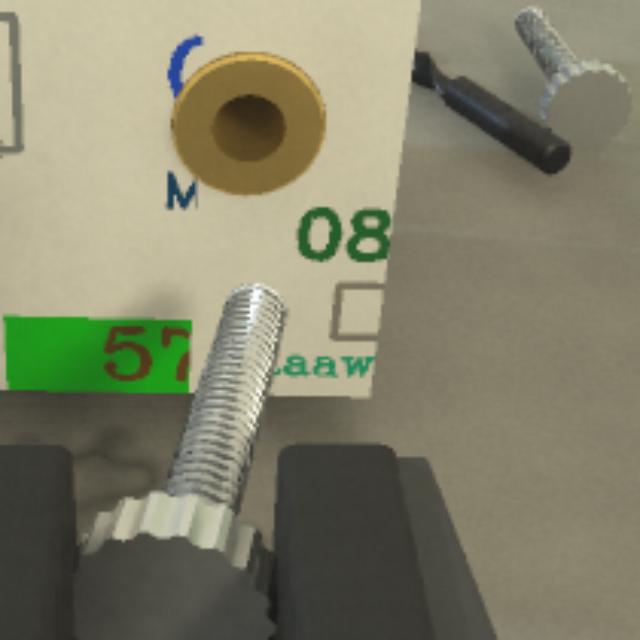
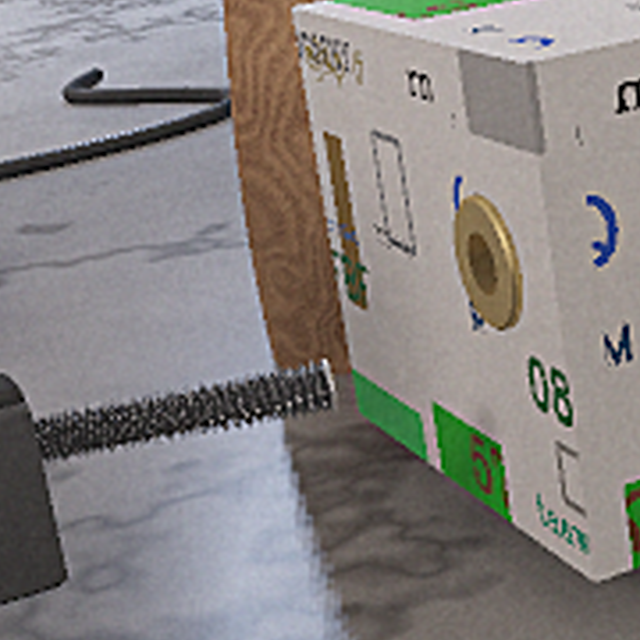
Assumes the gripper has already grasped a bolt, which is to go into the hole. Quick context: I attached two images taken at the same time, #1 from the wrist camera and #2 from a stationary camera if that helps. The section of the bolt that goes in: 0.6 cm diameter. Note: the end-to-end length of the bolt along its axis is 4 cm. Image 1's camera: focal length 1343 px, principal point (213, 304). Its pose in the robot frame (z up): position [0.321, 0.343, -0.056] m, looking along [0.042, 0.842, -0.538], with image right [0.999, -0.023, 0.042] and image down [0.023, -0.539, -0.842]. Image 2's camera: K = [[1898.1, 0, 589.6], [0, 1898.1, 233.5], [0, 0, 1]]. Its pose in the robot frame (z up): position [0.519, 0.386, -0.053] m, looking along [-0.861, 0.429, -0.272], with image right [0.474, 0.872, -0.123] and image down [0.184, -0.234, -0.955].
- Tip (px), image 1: (257, 309)
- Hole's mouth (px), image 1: (249, 129)
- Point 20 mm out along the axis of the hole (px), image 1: (259, 226)
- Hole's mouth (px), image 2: (482, 264)
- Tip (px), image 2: (331, 384)
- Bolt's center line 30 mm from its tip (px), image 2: (49, 438)
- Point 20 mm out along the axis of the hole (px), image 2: (315, 308)
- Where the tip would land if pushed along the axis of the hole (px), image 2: (493, 338)
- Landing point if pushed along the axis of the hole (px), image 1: (247, 206)
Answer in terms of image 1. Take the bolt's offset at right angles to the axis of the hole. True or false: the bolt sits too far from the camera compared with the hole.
True
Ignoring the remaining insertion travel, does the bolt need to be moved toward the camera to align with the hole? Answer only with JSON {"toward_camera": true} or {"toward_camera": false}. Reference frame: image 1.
{"toward_camera": true}
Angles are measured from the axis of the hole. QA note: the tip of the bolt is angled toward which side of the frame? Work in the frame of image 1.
Right
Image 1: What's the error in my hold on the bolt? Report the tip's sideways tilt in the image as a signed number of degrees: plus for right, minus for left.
11°
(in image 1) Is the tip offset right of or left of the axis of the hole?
Left
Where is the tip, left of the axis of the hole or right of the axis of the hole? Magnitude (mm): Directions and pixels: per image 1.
Left, 0.9 mm
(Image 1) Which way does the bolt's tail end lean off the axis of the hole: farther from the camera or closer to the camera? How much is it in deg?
Closer, 3°
